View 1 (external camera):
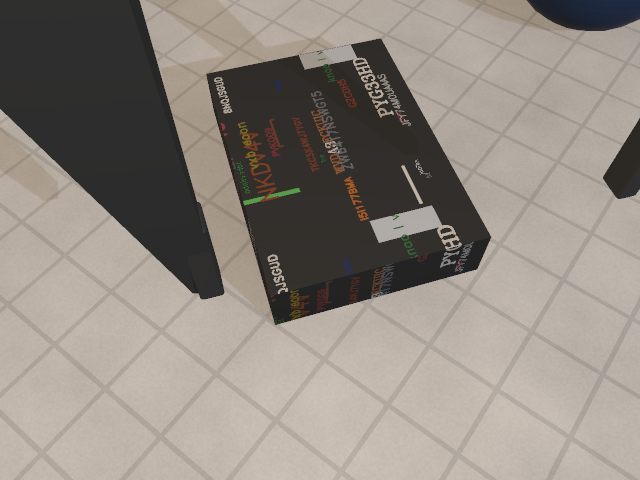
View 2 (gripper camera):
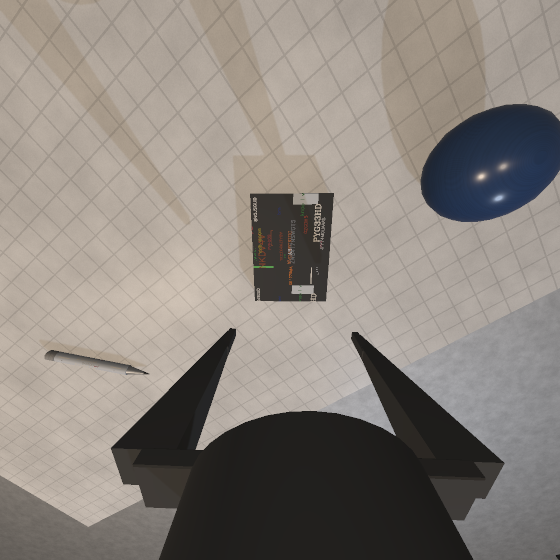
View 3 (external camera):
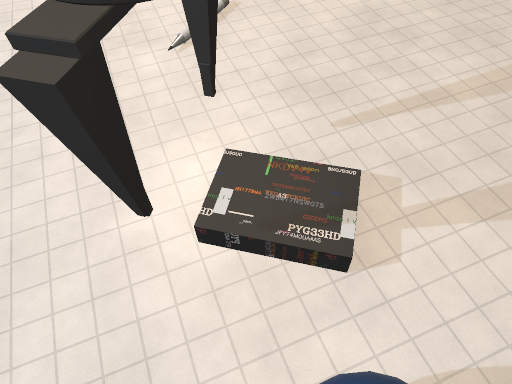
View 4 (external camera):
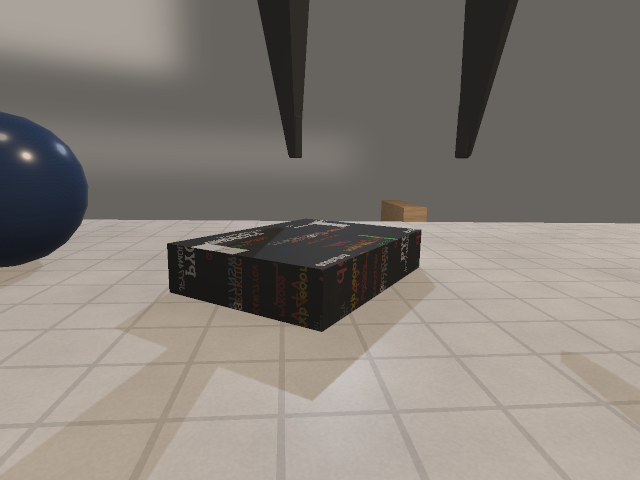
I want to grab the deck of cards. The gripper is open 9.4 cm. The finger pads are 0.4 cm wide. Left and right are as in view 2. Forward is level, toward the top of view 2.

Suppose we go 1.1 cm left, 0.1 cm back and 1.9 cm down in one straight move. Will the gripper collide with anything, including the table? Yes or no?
No
